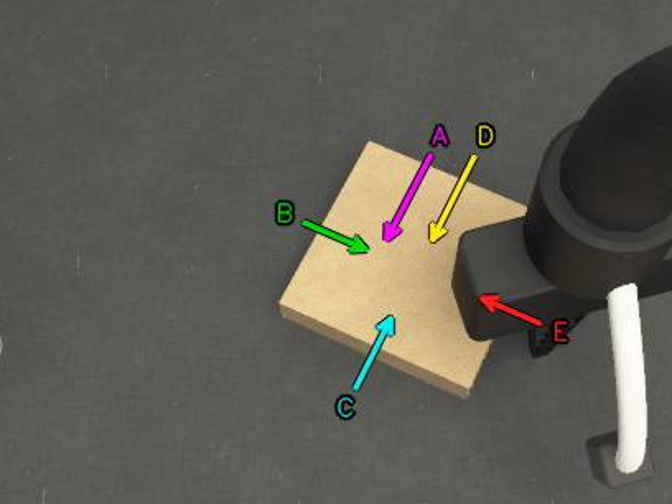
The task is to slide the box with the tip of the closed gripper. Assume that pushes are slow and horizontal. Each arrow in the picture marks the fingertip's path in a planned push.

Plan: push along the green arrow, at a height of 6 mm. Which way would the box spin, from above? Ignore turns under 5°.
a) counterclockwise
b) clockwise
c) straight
c
